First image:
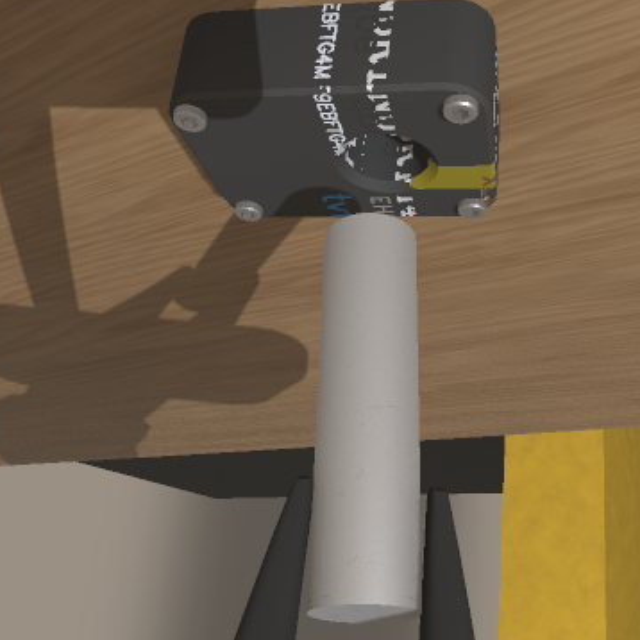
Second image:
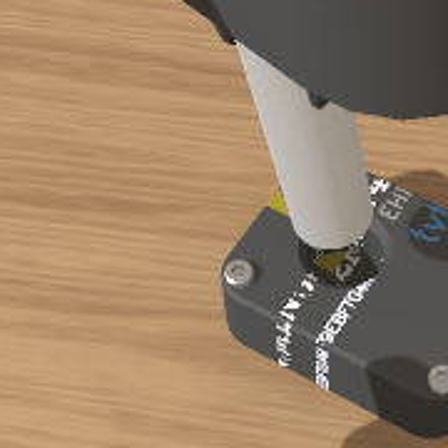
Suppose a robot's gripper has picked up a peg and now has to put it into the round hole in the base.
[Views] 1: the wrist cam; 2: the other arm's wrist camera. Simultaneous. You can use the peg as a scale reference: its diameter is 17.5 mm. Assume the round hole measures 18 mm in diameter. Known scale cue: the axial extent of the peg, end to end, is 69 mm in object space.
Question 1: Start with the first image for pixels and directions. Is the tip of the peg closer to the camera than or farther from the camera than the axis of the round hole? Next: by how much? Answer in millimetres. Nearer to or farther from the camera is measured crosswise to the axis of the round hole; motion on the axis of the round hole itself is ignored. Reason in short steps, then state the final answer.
The first image: tip at (370, 240), round hole at (386, 165)
The second image: tip at (332, 213), round hole at (345, 248)
Let g be the gap along the axis, d the offset away from the first image's camera, and s the offset to the right in the first image
s ≈ -1.6 mm
In the first image it looks 14.4 mm out along the axis: 0.84 g + 0.55 d = 14.4
In the second image it looks -2.9 mm across the axis (right is positive): 0.67 d - 0.74 s = -2.9
Solving: g = 21.1 mm, d = -6.1 mm
Answer: 6.1 mm closer

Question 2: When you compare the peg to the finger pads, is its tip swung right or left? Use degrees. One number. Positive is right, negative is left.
-4

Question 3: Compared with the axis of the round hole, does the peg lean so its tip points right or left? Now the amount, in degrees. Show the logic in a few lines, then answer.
Tip at (370, 240)
50 mm back along its center line: (366, 494)
If it were straight, that would be at (343, 501)
The difference has a component of 21.7 px right
At about 6.01 px/mm, that's 21.7 / 6.01 = 3.6 mm
Its back end leans asin(3.6 / 50) = 4° that way, so its tip points left
Answer: 4° left

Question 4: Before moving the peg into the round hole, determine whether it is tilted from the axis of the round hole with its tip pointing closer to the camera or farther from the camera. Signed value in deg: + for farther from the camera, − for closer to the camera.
8

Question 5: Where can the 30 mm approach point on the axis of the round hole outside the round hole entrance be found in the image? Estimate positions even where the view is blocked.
(373, 296)

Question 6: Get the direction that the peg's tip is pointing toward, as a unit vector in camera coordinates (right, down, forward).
[0.00, -0.89, 0.46]

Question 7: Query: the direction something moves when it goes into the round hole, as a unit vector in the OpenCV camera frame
[0.08, -0.94, 0.34]

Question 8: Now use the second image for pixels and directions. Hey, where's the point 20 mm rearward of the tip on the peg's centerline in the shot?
(318, 157)

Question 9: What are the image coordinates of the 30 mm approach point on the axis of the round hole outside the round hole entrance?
(347, 165)

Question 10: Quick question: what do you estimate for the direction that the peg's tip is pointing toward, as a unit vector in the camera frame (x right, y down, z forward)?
[0.13, 0.36, 0.92]

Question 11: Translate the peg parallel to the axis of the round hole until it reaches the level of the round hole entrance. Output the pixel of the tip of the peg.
(332, 269)

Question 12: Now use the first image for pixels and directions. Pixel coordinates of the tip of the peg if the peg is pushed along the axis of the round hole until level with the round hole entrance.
(380, 147)
